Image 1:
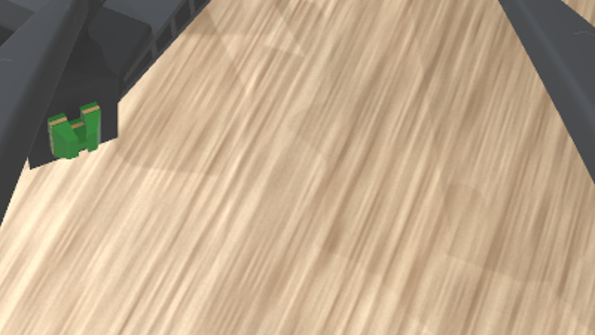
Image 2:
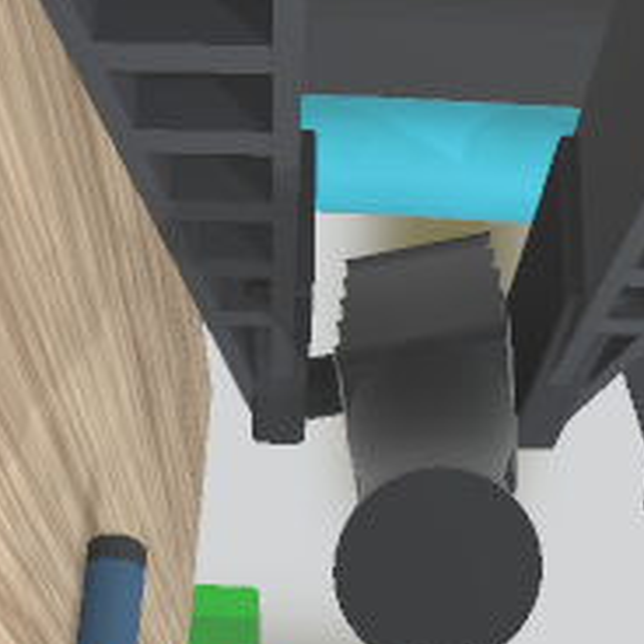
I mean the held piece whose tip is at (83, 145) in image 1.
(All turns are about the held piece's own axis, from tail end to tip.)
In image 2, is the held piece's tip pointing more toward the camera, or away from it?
away

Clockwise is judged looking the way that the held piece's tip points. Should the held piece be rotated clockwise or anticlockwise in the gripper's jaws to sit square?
clockwise

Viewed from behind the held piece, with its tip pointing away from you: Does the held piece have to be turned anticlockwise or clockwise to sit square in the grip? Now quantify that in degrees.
clockwise, 13°
